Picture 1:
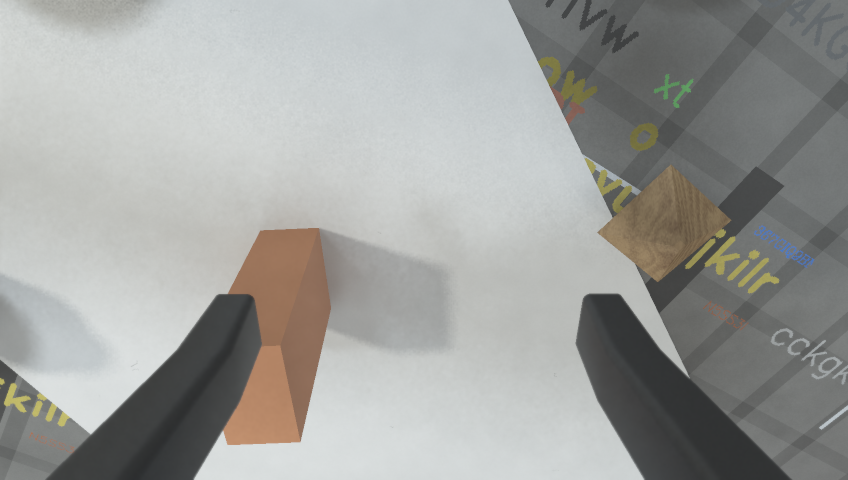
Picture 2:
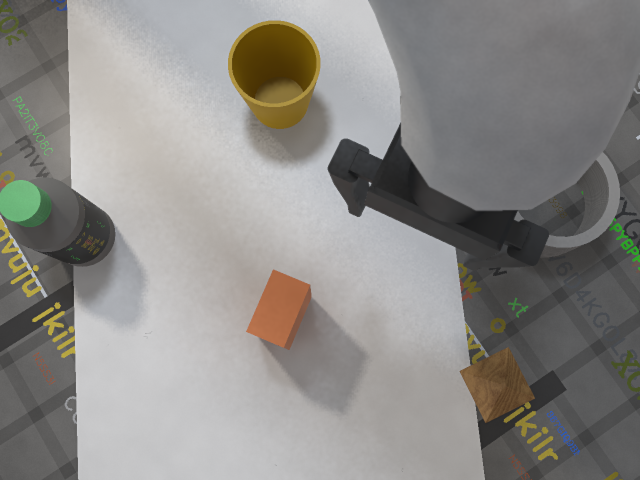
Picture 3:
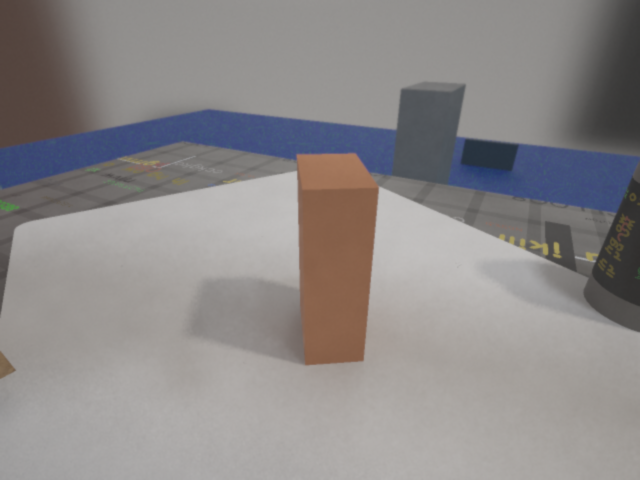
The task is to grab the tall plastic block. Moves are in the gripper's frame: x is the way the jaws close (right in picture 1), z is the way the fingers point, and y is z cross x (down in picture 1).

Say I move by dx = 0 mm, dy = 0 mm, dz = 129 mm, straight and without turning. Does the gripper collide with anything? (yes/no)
no

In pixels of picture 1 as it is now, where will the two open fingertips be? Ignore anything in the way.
(335, 132) and (502, 132)

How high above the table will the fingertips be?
16 mm

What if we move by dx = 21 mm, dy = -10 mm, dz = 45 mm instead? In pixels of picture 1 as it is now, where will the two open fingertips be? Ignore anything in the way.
(369, 194) and (619, 194)

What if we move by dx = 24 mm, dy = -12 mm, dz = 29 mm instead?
(377, 213) and (653, 213)
